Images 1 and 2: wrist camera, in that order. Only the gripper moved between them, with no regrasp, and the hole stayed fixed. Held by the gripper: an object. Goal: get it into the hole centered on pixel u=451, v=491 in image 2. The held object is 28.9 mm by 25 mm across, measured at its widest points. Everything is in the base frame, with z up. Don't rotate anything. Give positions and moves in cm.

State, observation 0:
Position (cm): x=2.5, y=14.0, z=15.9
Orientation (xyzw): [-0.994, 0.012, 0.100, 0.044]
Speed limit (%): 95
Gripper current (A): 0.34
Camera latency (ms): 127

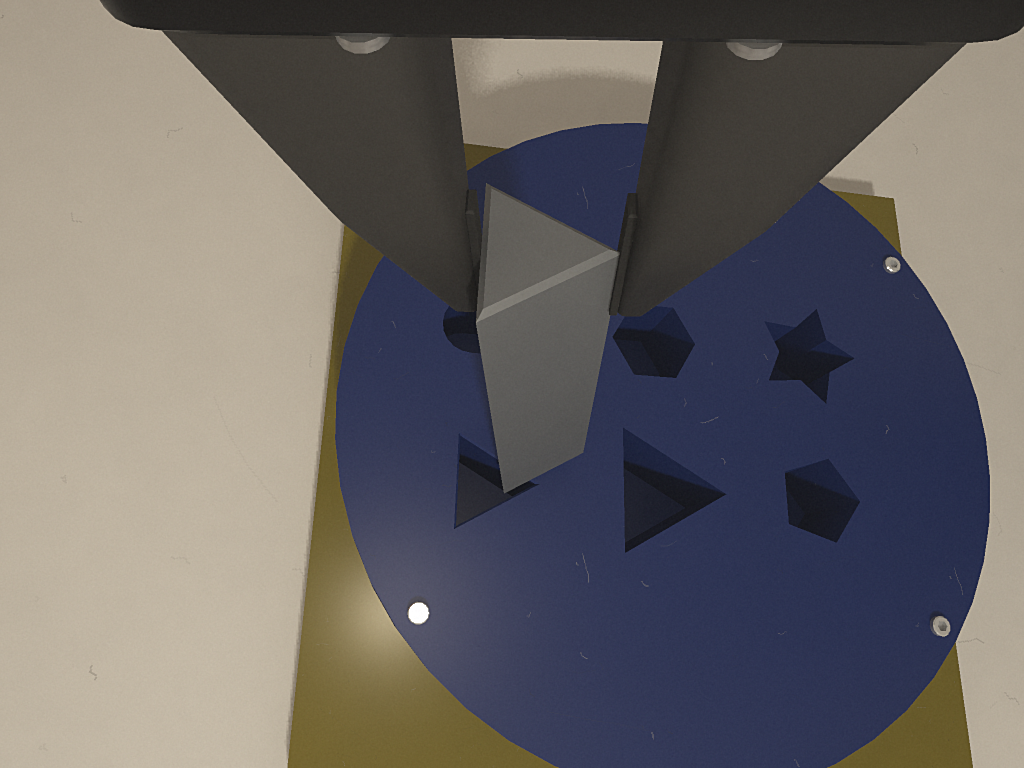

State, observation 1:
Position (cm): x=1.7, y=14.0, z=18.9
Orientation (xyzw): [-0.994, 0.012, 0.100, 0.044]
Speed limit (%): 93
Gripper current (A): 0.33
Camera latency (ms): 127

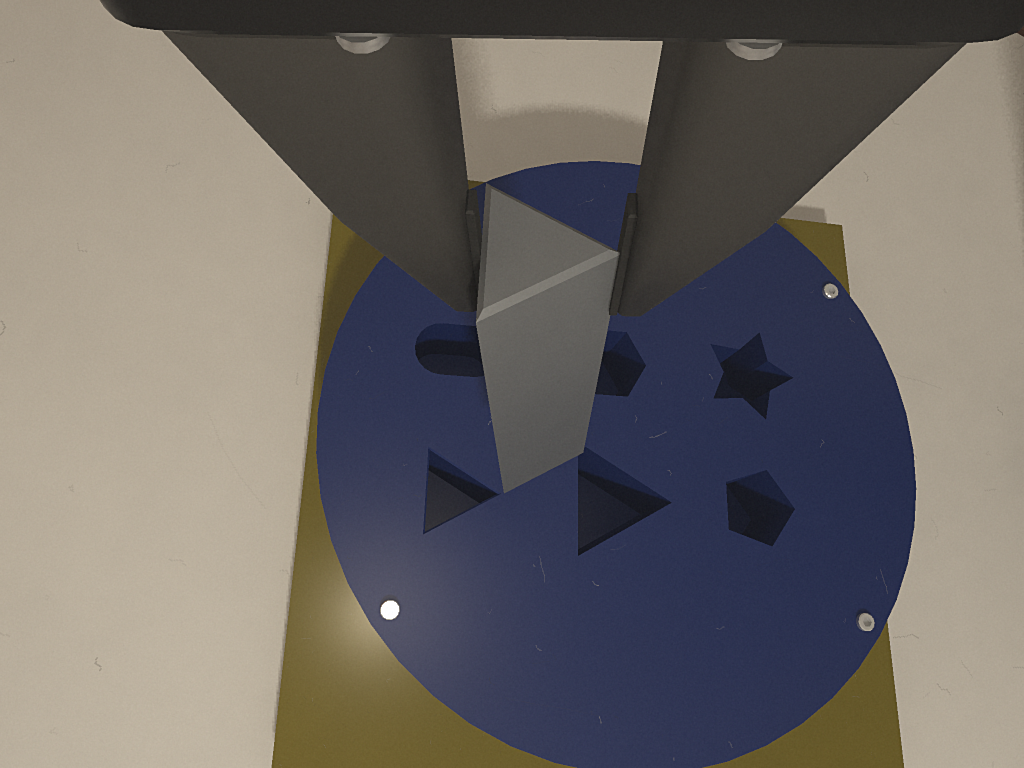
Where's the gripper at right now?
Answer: x=1.7, y=14.0, z=18.9
